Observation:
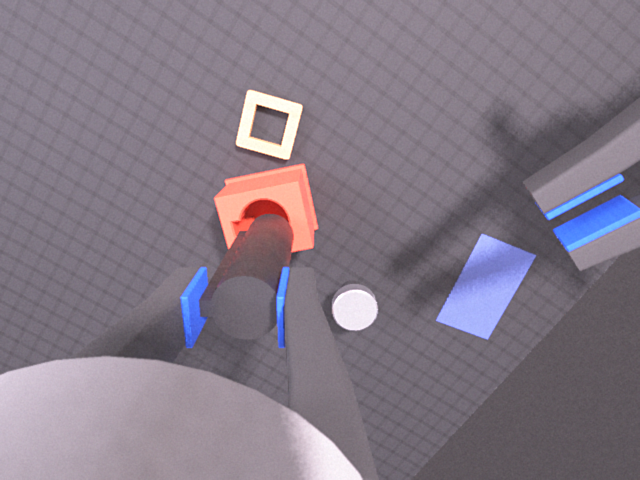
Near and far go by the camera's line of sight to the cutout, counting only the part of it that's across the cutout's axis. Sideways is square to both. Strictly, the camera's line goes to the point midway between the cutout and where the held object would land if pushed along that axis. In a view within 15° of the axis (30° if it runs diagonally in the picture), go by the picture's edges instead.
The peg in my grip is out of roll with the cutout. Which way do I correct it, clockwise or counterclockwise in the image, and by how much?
Counterclockwise, by 11°.
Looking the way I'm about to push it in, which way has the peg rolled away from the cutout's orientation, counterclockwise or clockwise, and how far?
Clockwise, 11°.
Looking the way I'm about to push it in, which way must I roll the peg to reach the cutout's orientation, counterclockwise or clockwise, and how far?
Counterclockwise, 11°.
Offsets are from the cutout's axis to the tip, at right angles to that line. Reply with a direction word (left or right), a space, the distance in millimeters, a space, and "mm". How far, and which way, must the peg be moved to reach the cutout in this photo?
left 6 mm
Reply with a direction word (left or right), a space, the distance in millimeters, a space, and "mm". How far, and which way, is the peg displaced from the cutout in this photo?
right 6 mm
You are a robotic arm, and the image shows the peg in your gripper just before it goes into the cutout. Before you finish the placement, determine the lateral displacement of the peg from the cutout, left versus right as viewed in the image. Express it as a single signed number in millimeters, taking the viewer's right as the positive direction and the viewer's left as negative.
+6 mm
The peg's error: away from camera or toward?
Away from the camera.
